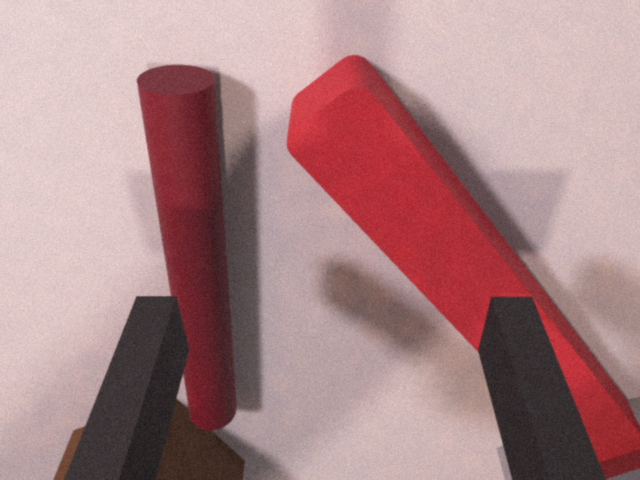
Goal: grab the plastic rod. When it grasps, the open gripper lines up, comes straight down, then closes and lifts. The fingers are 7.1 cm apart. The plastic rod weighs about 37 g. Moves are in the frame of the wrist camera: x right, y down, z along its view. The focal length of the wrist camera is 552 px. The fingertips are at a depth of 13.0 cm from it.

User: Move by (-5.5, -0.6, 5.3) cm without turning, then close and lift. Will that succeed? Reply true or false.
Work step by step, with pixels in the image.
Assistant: Open fingertips: (59, 280) and (271, 280)
Their height above the table: 0.9 cm
Way in: clear.
The fingers overlap it by 1.0 cm from their tips.
Width at the pads: 1.8 cm
Once gripped, the pads press on it head-on.
Weight: about 37 g
Center of mass: (199, 284), 0.2 cm horizontally from the middle of where it's gripped
The pads can hold that.
Answer: true
